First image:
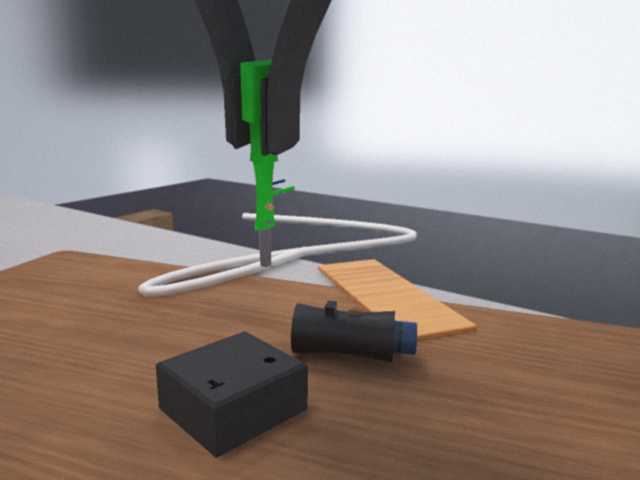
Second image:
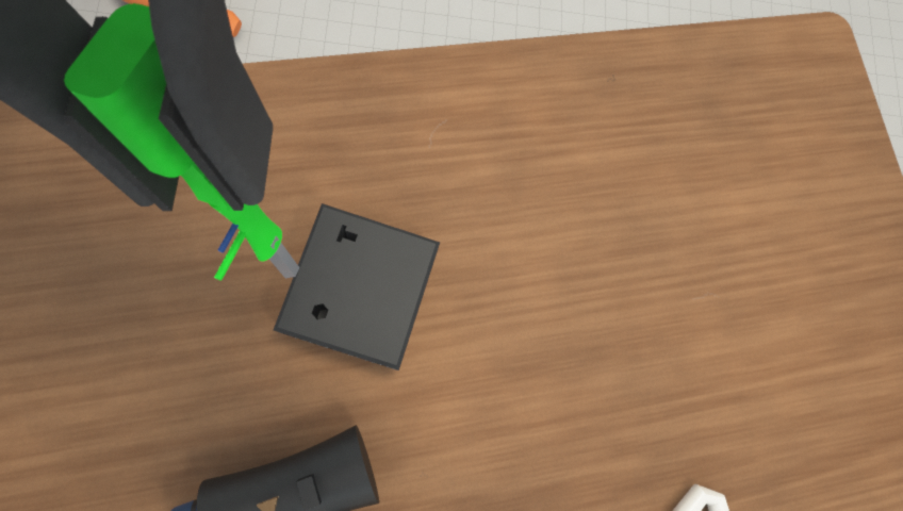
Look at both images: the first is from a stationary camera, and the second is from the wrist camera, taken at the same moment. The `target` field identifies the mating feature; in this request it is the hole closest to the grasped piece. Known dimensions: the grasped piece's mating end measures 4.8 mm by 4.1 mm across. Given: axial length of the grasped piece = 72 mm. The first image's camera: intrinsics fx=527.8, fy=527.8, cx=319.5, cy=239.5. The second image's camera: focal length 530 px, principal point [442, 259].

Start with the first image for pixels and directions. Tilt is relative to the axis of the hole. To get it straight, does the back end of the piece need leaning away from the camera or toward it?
Away from the camera
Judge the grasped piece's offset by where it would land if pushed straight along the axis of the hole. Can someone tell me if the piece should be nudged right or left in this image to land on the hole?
It should be nudged right.
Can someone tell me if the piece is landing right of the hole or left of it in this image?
It's landing left of it.
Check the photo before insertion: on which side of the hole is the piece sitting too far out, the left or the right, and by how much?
The left, 1.2 mm
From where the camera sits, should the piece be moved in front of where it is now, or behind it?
behind
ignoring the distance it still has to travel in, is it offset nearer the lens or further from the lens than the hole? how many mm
nearer the lens, 5.8 mm
